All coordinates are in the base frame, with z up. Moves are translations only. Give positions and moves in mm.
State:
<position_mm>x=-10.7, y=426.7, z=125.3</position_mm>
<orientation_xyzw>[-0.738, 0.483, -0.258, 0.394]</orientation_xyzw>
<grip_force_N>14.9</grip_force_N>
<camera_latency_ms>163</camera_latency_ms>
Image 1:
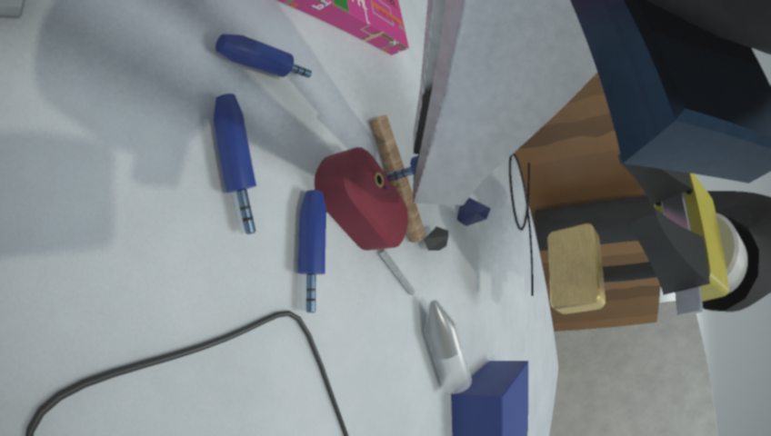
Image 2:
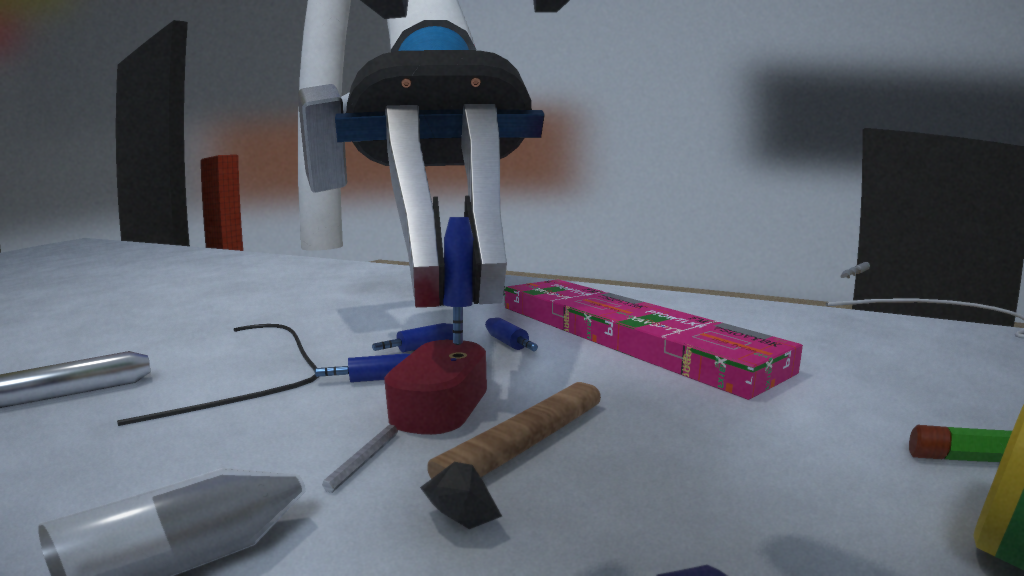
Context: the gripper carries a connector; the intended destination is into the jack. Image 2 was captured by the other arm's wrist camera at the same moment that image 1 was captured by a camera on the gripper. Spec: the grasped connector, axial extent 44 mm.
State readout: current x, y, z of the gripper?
x=-10.7, y=426.7, z=125.3
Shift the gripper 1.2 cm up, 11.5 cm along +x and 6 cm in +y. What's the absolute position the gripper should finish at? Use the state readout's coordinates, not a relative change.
x=104.3, y=486.7, z=137.3
